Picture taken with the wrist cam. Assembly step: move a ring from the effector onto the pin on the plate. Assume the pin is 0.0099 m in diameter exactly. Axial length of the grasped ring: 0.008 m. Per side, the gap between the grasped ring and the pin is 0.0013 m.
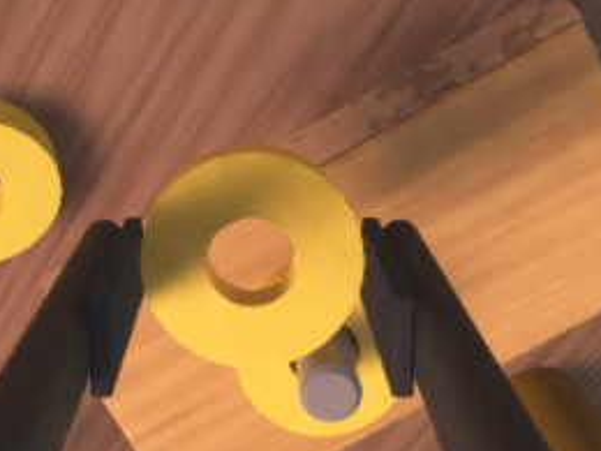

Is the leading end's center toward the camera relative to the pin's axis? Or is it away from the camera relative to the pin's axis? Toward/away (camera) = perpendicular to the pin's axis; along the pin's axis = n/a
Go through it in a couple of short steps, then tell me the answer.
Leading end at [251, 247], pin at [331, 396]
Gap along the axis ≈ 7.6 mm
Pushed straight on, it lands at [251, 234]
Its miss has a component of 169.4 px toward the camera
Scale that way ≈ 6.28 px/mm
Offset = 169.4 / 6.28 = 27.0 mm
=> toward
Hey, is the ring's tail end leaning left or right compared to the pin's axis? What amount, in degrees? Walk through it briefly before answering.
Leading end at [251, 247]
10 mm back along its center line: [252, 267]
If it were straight, that would be at [251, 268]
The difference has a component of 0.1 px right
At about 7.51 px/mm, that's 0.1 / 7.51 = 0.0 mm
Its tail end leans asin(0.0 / 10) = 0° that way
=> 0 degrees
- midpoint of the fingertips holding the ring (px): [251, 257]
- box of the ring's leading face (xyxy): [146, 143, 357, 347]
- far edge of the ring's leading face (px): [263, 347]
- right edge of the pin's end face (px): [355, 393]
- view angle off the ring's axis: 15 degrees
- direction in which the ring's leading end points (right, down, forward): [0.00, -0.21, 0.98]
